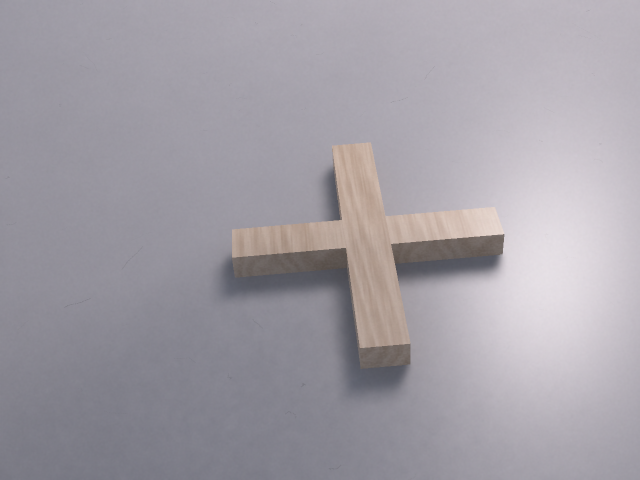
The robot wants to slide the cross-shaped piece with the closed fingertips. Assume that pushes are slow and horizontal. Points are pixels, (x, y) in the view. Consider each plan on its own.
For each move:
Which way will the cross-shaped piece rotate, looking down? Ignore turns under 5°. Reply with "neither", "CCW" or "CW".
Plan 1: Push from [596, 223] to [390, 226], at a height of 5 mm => CCW
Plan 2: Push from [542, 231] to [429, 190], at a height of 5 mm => CCW
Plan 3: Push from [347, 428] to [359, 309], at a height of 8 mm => neither
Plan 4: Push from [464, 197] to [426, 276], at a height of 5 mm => CW
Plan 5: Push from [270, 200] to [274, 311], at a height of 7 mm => CCW
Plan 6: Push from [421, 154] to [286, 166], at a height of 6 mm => CCW
